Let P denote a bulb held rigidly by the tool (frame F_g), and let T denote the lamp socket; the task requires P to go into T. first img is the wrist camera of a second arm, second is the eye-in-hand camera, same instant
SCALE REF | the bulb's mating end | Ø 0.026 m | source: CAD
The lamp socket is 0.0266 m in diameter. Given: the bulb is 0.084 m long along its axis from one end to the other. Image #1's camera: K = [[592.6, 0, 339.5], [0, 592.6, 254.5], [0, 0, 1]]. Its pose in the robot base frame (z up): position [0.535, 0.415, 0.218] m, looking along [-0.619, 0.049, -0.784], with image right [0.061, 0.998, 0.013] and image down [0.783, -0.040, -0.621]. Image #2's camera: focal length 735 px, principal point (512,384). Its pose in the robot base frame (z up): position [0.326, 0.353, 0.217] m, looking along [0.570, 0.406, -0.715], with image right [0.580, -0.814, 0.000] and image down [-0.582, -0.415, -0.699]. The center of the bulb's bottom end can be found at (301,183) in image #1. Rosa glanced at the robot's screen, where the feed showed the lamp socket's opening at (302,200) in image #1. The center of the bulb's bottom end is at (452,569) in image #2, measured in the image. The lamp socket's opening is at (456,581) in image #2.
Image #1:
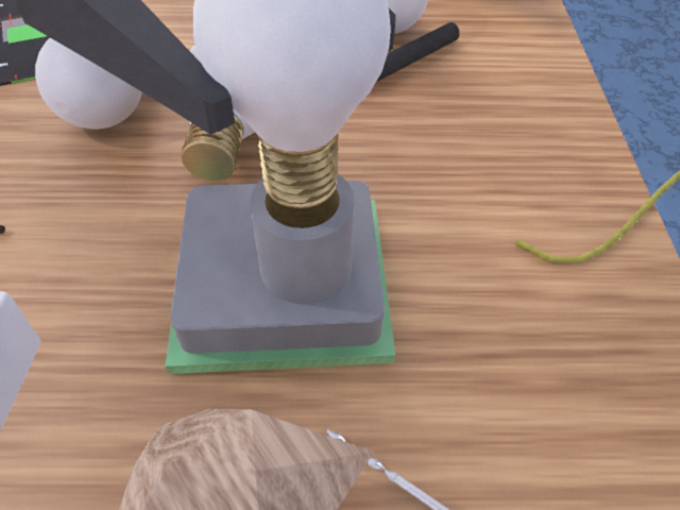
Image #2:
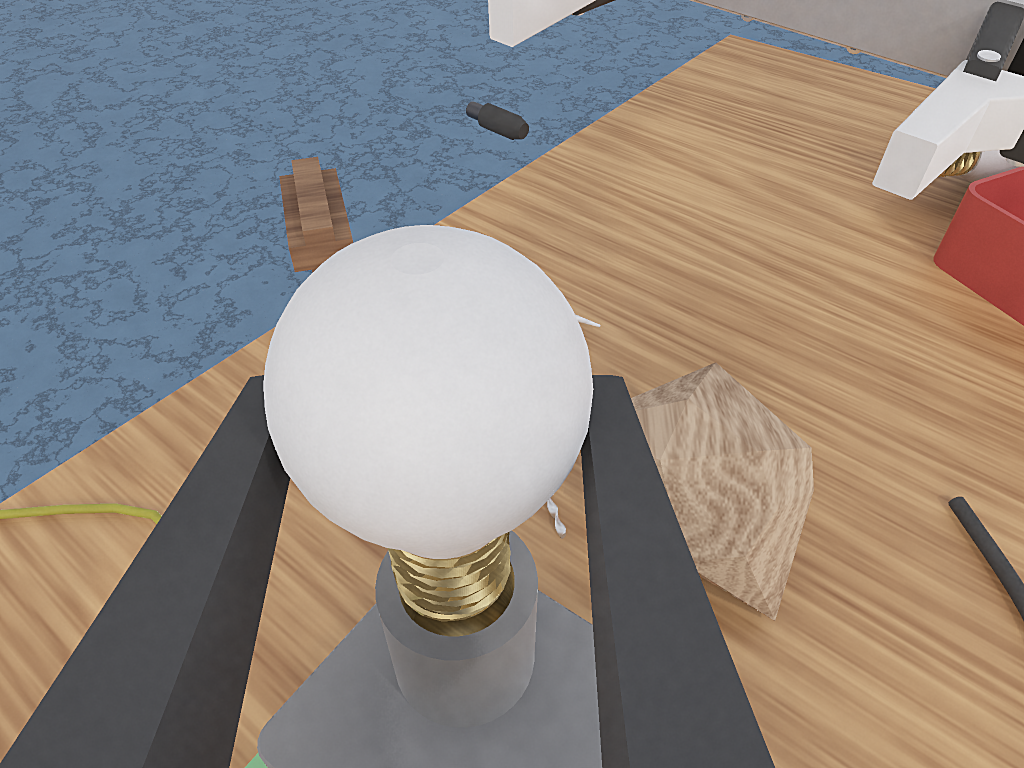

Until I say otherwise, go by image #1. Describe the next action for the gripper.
Move the bulb 1 mm toward the viewer. Then slide it straight in.
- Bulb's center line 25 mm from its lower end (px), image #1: (297,126)
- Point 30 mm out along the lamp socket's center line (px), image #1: (299,134)
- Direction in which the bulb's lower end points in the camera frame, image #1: [-0.01, 0.62, 0.78]
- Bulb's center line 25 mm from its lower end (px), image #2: (445,503)
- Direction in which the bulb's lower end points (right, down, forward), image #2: [0.00, 0.70, 0.71]
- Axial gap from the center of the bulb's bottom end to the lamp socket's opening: 7 mm
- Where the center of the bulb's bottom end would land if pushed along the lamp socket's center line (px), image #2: (454,585)
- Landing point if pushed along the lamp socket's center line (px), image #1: (301,197)

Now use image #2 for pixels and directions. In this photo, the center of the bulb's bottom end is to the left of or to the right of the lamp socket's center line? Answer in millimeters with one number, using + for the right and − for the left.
-1
